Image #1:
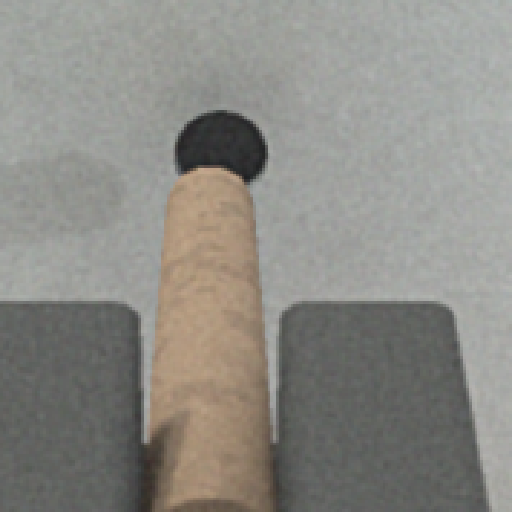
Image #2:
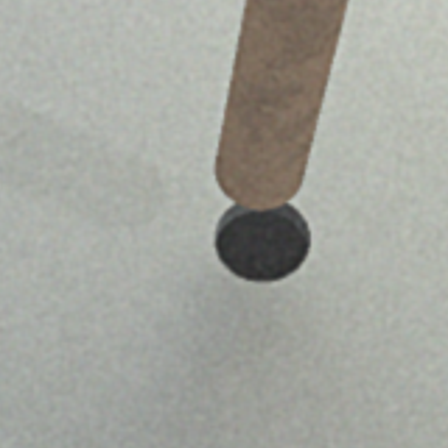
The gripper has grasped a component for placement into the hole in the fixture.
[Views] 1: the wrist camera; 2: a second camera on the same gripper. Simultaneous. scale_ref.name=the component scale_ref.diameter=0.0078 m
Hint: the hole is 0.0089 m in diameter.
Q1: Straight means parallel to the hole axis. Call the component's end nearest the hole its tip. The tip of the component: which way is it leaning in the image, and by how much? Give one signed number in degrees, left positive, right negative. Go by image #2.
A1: 3°

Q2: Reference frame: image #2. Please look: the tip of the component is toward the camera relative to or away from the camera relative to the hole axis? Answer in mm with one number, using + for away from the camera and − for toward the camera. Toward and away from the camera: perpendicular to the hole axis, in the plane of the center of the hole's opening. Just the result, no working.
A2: -0.5

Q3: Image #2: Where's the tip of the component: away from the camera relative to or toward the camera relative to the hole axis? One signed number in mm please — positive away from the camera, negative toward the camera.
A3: -0.5

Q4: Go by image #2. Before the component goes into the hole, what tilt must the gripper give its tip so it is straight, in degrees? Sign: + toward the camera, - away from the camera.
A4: -2°

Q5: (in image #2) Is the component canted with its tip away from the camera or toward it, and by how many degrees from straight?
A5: Tip toward the camera, 2°

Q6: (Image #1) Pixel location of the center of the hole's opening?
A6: [221, 156]

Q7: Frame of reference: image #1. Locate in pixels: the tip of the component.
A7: [209, 210]

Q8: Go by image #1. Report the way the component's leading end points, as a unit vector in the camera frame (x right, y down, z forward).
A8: [0.00, -0.33, 0.94]

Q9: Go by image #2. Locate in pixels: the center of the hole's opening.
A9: [262, 238]

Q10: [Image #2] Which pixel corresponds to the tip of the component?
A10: [259, 170]

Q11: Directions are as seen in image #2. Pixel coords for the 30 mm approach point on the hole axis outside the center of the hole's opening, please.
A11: [288, 56]

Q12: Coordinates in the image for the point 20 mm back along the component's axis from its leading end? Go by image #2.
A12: [289, 34]

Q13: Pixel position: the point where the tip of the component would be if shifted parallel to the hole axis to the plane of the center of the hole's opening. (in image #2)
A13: [250, 242]

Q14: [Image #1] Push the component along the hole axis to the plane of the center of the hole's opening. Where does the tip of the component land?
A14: [213, 166]

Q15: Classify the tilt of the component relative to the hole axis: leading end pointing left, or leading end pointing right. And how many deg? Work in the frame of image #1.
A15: Left, 1°
